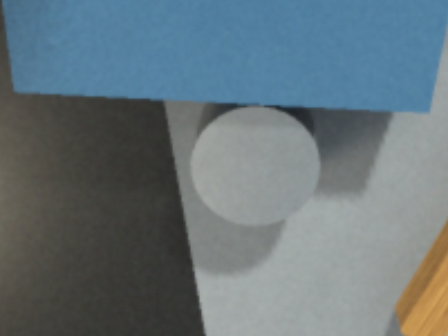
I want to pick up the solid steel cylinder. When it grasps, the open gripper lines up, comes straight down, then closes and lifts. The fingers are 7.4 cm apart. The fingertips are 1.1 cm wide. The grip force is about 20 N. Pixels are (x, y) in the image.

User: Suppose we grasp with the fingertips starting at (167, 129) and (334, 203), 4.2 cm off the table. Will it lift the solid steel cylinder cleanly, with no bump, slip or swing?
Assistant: No
